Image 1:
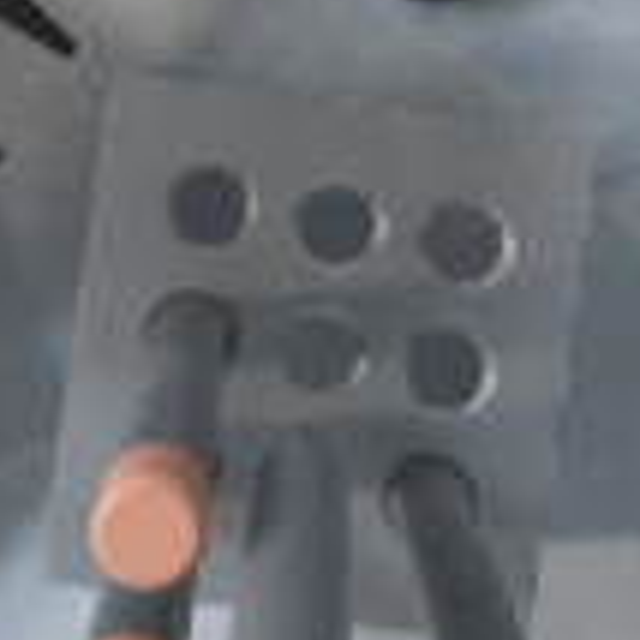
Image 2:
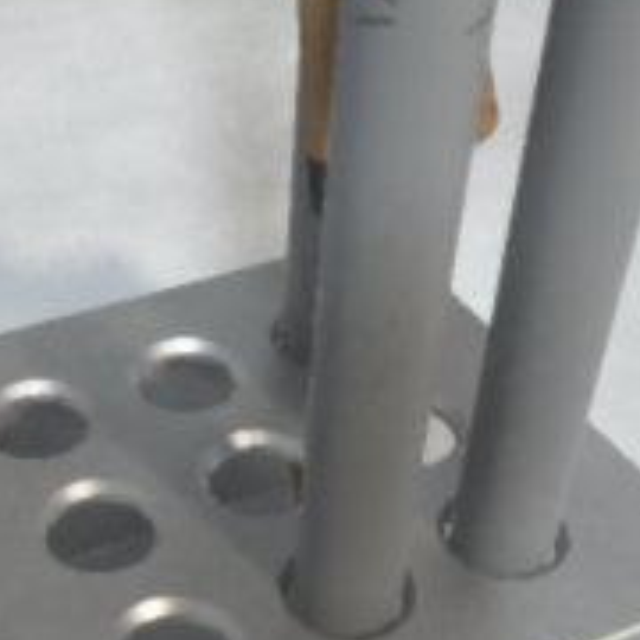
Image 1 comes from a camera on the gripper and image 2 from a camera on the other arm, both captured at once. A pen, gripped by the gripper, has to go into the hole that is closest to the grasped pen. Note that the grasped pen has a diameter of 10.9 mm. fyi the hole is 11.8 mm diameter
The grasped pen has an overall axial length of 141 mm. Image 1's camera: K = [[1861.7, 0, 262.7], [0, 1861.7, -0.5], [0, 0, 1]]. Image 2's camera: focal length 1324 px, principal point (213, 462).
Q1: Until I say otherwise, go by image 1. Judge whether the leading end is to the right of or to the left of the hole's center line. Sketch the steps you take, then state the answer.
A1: Leading end at (306, 428), hole at (319, 354)
Gap along the axis ≈ 33.9 mm
Pushed straight in, it lands at (301, 375)
Its miss has a component of 18.0 px to the left
Scale that way ≈ 6.75 px/mm
Offset = 18.0 / 6.75 = 2.7 mm
Final answer: left
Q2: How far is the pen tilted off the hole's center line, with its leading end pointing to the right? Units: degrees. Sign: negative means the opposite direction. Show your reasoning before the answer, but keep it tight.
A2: Leading end at (306, 428)
50 mm back along its center line: (297, 547)
If it were straight, that would be at (318, 539)
The difference has a component of 20.9 px to the left
At about 9.69 px/mm, that's 20.9 / 9.69 = 2.2 mm
Its back end leans asin(2.2 / 50) = 3° that way, so its leading end points to the right
Final answer: 3
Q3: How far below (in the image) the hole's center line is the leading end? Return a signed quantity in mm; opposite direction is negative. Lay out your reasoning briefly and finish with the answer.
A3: Leading end at (306, 428), hole at (319, 354)
Gap along the axis ≈ 33.9 mm
Pushed straight in, it lands at (301, 375)
Its miss has a component of 21.5 px toward the bottom of the picture
Scale that way ≈ 6.75 px/mm
Offset = 21.5 / 6.75 = 3.2 mm
Final answer: 3.2
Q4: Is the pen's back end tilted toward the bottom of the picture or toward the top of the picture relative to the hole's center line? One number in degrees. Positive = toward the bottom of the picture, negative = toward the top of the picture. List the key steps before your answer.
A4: Leading end at (306, 428)
50 mm back along its center line: (297, 547)
If it were straight, that would be at (318, 539)
The difference has a component of 7.6 px toward the bottom of the picture
At about 9.69 px/mm, that's 7.6 / 9.69 = 0.8 mm
Its back end leans asin(0.8 / 50) = 1° that way, so its leading end points toward the top of the picture
Final answer: 1
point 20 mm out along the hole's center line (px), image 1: (323, 382)
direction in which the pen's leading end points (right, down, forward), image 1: [0.04, -0.02, 1.00]
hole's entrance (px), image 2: (260, 472)
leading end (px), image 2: (317, 211)
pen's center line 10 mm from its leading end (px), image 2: (329, 115)
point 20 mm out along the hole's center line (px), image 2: (267, 327)
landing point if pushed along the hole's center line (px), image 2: (297, 475)
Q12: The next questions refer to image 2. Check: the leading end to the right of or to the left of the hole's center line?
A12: right
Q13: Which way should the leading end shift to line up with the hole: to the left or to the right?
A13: left
